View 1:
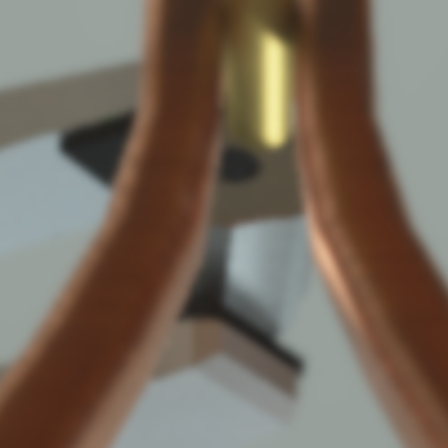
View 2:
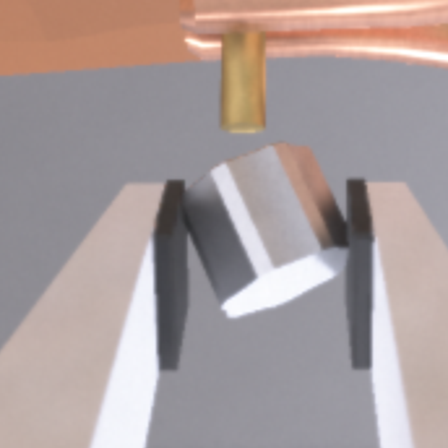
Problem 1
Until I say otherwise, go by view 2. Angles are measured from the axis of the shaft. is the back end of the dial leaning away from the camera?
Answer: no

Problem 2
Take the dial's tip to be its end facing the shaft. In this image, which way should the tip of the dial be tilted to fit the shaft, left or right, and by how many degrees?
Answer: Right, 24 degrees

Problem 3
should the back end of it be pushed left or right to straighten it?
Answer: left

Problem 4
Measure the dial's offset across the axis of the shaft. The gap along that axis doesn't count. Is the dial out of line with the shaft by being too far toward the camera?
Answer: Yes

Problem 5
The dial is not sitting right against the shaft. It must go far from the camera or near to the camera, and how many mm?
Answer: Far from the camera, by 3 mm.

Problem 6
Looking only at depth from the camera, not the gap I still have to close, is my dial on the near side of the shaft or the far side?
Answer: It's on the near side.
